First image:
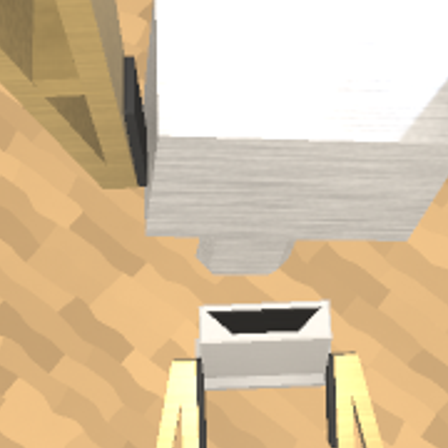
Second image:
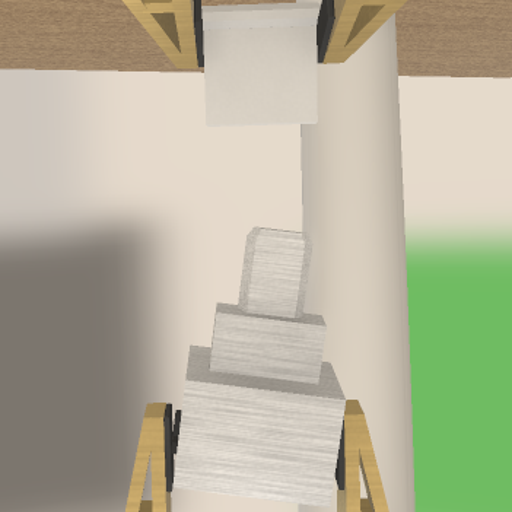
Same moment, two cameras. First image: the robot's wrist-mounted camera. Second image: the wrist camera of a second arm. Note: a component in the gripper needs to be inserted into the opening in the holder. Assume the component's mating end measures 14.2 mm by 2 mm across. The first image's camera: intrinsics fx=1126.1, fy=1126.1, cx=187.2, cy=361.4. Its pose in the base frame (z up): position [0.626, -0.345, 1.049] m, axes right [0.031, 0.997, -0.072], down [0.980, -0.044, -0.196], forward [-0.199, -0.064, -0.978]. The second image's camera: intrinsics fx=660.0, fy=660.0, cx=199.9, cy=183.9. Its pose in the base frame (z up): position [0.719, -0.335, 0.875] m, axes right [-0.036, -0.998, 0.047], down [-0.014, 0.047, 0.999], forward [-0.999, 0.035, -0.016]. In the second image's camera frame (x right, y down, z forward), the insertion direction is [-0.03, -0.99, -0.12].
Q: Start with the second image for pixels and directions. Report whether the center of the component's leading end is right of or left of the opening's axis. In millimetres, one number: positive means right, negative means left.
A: 3.9
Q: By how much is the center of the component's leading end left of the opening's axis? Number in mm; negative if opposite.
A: -3.9
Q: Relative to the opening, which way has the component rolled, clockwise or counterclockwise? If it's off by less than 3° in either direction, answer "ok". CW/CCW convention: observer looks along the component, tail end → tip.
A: ok
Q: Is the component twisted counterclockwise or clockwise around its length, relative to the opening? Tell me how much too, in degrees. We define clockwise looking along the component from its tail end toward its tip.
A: 0°
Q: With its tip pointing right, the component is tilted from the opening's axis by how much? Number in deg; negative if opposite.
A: 8
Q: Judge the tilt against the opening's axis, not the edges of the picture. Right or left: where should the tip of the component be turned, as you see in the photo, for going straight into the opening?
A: left
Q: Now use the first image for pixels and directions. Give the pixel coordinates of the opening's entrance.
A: x=264, y=321
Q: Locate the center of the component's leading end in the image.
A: x=240, y=270
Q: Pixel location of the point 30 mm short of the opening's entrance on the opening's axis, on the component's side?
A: x=266, y=247
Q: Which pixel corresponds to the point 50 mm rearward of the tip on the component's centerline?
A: x=301, y=85
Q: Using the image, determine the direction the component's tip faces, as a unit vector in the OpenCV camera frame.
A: [-0.09, 0.33, 0.94]
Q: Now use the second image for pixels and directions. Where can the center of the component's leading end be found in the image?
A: x=281, y=230
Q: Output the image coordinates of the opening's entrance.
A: x=260, y=124
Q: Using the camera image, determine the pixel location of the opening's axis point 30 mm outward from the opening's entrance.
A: x=263, y=265
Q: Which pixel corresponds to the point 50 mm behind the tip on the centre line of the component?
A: x=251, y=451
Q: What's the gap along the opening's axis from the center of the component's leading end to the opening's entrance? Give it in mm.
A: 22.4 mm
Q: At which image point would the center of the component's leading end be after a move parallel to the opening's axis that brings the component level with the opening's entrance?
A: x=279, y=124
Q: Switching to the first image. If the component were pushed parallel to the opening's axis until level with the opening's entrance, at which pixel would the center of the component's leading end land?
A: x=241, y=322
